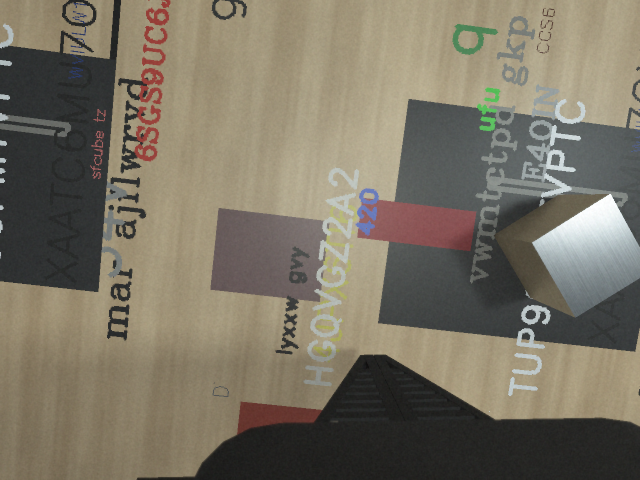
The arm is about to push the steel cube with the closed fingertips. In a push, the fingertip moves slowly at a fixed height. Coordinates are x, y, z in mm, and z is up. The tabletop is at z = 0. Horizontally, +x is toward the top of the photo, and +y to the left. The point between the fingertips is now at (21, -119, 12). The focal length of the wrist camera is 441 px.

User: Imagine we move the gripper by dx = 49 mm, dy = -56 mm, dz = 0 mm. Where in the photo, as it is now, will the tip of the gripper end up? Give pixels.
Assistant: (549, 212)

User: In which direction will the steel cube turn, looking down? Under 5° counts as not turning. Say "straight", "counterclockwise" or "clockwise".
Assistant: clockwise

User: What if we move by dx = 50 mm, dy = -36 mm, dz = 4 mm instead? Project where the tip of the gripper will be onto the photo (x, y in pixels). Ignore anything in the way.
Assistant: (493, 209)

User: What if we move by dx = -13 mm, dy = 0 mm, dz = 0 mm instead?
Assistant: (372, 402)
